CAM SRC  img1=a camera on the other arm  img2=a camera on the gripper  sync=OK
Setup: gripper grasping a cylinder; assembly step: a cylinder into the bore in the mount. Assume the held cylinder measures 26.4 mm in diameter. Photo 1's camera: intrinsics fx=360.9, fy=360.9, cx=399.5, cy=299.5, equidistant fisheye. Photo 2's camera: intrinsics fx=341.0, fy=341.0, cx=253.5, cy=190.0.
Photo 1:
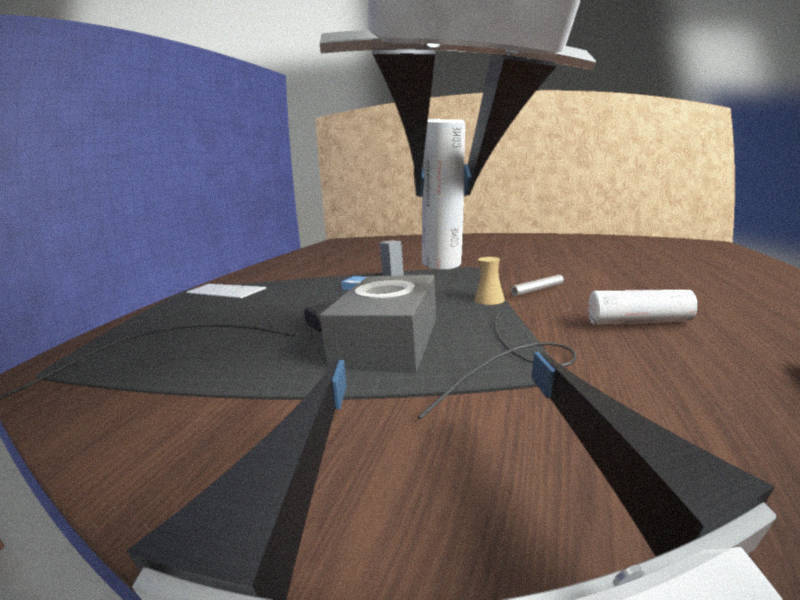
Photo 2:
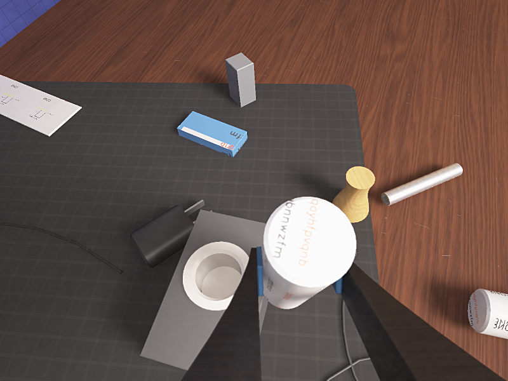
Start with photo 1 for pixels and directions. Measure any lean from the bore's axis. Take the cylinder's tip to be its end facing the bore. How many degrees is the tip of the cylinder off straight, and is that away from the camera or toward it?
11.3°, away from the camera
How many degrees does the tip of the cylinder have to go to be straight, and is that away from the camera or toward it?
11.3°, toward the camera
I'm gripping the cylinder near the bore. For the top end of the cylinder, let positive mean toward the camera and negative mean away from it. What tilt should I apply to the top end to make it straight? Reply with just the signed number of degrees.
-11.3
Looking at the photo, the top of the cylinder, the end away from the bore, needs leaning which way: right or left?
left
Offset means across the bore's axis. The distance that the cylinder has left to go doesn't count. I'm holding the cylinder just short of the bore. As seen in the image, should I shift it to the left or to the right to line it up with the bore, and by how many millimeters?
To the left, 40.5 mm
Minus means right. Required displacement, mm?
40.5 mm
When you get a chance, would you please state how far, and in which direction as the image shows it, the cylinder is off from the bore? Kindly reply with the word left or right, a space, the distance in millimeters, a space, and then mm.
right 40.5 mm
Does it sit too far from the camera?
No.
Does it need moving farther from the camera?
Yes.
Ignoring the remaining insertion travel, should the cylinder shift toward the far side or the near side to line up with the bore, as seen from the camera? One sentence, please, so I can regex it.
It should shift toward the far side.
